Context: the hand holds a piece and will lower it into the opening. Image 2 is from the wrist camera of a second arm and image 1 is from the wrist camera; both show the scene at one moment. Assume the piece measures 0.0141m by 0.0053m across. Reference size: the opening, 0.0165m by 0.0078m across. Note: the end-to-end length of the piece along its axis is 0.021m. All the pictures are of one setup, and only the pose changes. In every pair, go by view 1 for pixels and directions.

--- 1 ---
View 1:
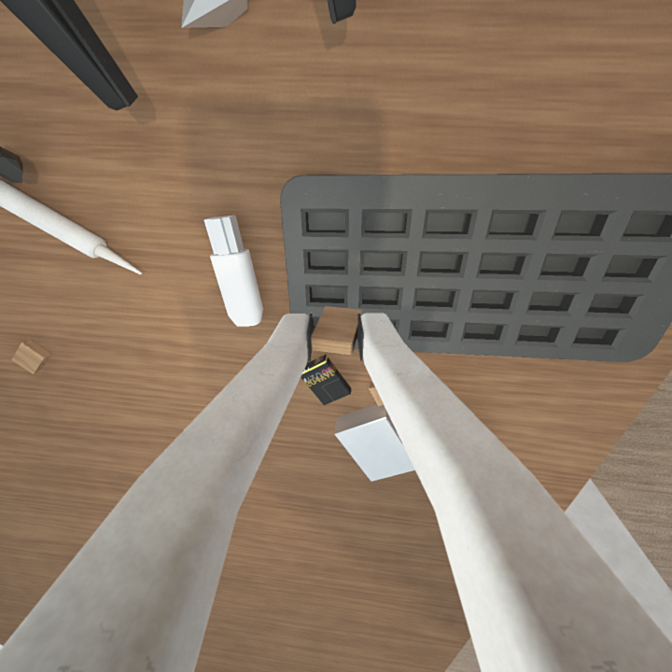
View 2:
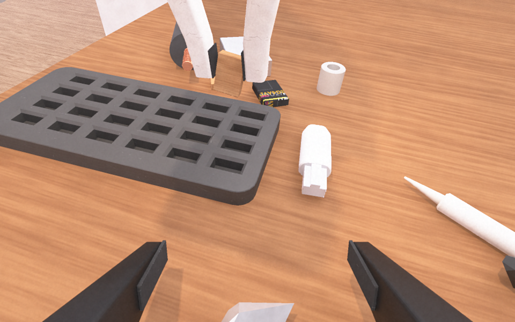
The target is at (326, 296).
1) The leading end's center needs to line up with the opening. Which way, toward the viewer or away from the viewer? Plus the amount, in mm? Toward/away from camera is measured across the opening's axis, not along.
away, 5.2 mm

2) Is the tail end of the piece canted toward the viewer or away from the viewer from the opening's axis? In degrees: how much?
away, 10.3 deg

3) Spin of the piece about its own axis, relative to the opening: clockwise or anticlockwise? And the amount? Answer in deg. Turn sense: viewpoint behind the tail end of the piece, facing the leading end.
0.0 deg

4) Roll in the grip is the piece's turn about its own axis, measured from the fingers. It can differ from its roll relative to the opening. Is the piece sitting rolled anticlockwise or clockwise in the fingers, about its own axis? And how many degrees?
anticlockwise, 1.5 deg

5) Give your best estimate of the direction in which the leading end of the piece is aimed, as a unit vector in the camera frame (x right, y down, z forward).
[0.22, -0.61, 0.76]

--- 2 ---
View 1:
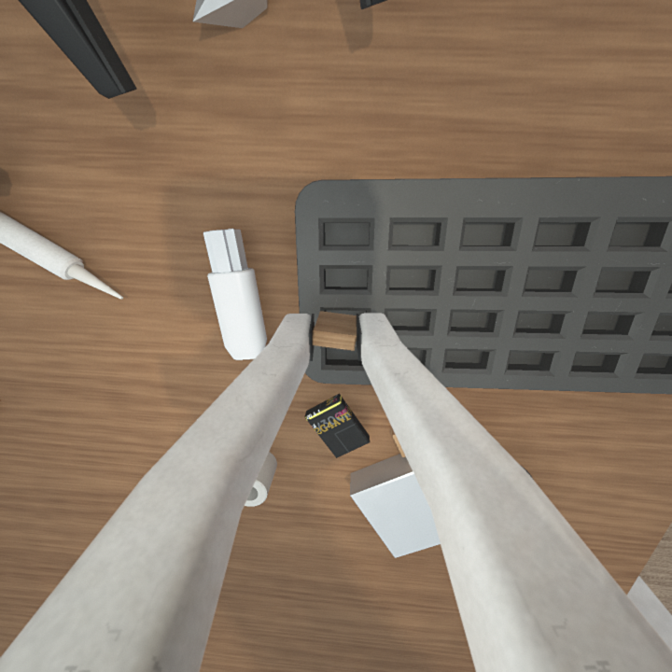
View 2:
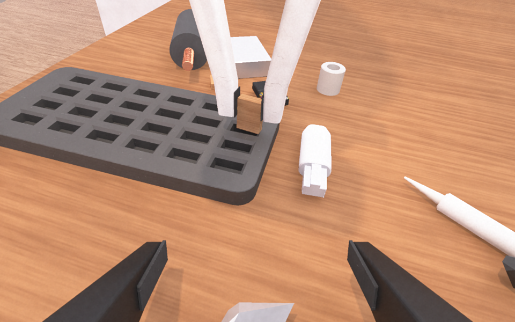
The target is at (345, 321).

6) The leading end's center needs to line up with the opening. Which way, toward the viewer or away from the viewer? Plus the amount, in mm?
away, 0.4 mm

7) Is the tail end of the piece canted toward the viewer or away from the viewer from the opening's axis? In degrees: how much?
away, 3.2 deg

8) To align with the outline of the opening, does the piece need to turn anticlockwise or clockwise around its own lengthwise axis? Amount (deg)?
anticlockwise, 6.7 deg

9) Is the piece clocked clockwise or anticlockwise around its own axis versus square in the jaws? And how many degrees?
clockwise, 6.8 deg

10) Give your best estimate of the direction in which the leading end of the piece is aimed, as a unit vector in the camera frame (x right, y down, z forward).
[0.06, -0.39, 0.92]

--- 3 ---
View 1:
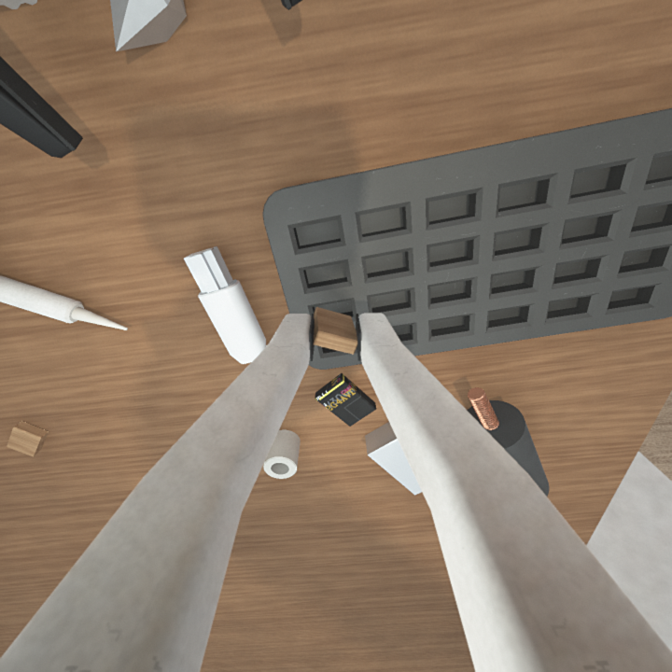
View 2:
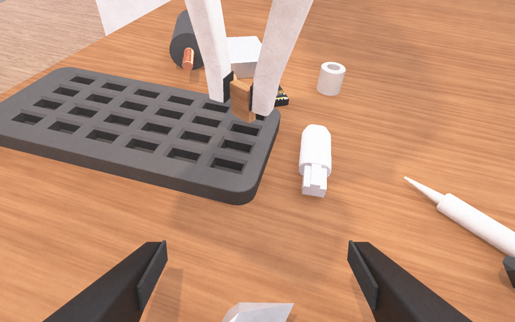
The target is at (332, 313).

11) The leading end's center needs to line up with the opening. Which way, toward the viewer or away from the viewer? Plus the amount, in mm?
away, 2.7 mm

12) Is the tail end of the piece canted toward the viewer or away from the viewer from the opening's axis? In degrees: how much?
toward, 1.2 deg

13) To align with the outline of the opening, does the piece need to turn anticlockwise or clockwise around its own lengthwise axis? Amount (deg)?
anticlockwise, 28.9 deg

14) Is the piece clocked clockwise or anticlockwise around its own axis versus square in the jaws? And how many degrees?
clockwise, 19.0 deg

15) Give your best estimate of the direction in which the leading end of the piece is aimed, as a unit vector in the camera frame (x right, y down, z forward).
[-0.09, -0.47, 0.88]

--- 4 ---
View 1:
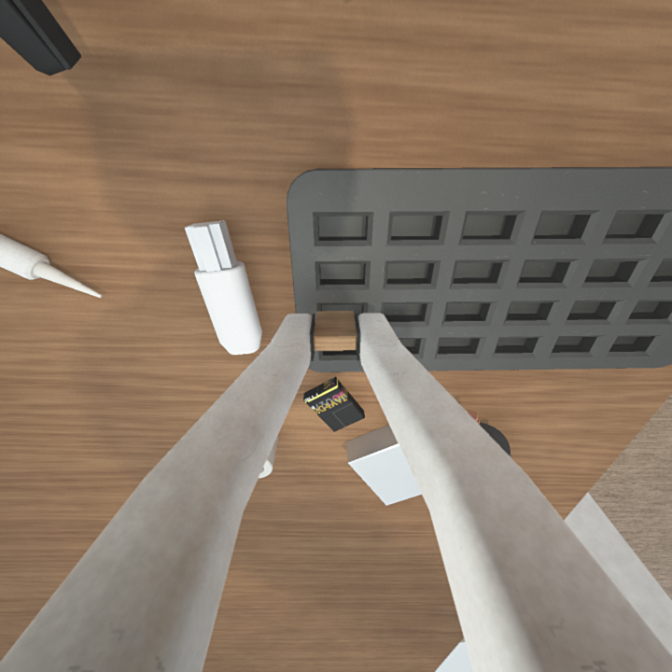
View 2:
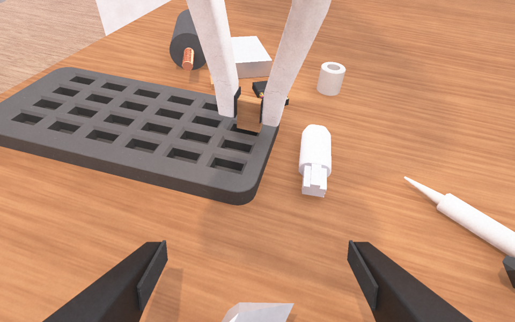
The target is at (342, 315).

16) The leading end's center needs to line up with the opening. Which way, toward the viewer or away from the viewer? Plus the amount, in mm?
toward, 0.2 mm

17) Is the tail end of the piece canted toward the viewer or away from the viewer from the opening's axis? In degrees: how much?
toward, 2.1 deg

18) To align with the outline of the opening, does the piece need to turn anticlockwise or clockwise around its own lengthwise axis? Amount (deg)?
0.0 deg

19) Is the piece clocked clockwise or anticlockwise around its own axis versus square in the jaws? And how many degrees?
0.0 deg

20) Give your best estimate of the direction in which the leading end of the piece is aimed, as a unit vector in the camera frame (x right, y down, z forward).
[-0.01, -0.49, 0.87]

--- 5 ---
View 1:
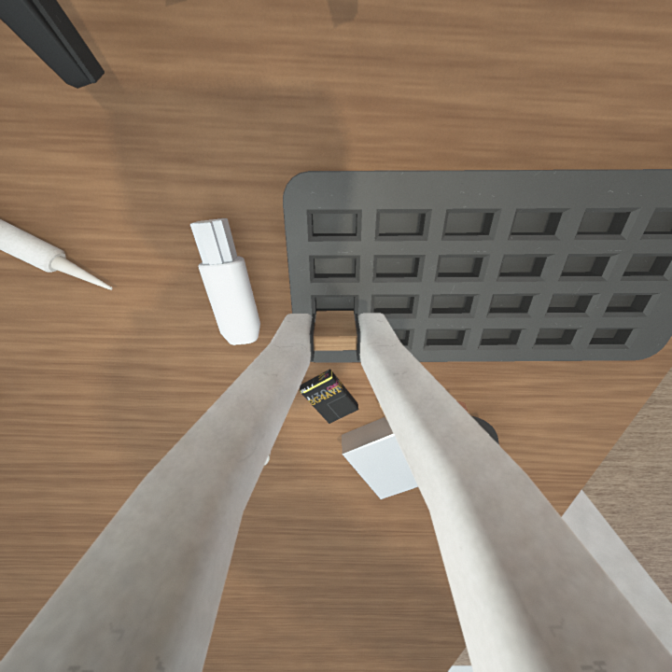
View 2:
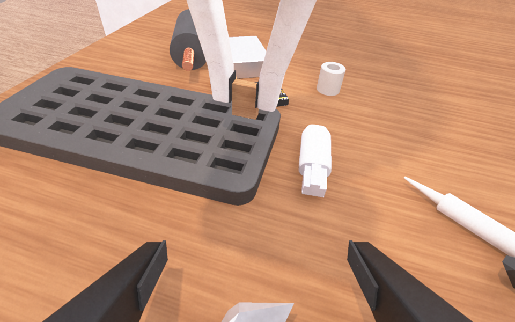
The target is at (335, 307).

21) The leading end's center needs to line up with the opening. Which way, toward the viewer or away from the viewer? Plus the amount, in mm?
0.0 mm

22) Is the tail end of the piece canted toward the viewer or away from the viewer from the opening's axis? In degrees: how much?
0.0 deg

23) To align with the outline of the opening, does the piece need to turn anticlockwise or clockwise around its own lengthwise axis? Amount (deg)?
0.0 deg

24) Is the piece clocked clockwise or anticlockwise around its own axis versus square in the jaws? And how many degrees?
0.0 deg

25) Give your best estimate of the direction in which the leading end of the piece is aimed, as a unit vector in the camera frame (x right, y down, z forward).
[-0.01, -0.49, 0.87]

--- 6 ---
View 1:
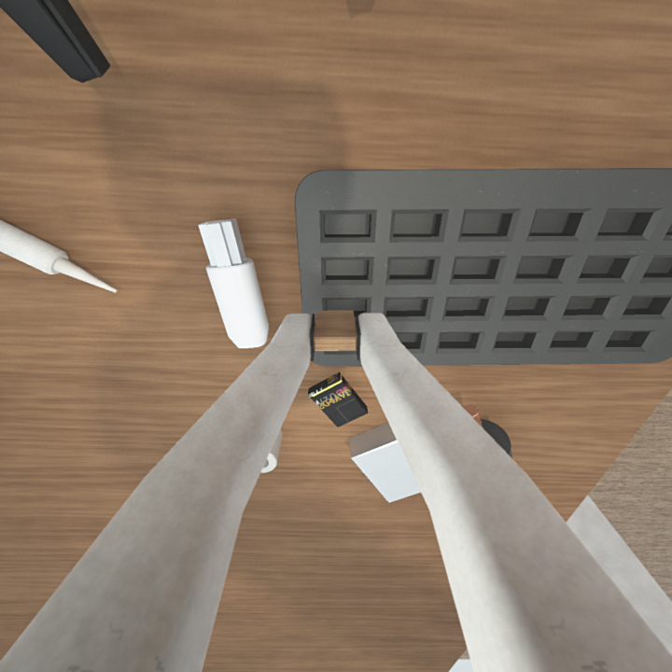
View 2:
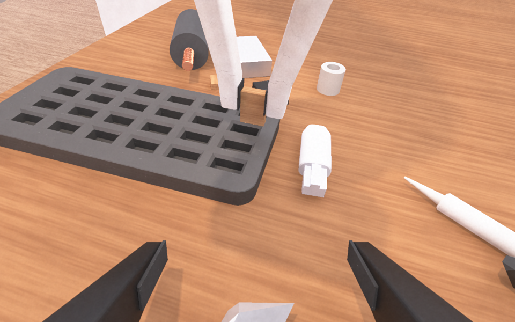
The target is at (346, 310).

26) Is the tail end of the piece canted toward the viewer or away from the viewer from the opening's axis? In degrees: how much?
away, 0.8 deg

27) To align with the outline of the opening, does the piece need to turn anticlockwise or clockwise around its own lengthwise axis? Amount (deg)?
0.0 deg

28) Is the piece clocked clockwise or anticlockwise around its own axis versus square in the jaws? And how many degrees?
0.0 deg

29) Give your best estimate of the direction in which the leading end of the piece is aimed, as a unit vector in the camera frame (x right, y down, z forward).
[-0.01, -0.51, 0.86]
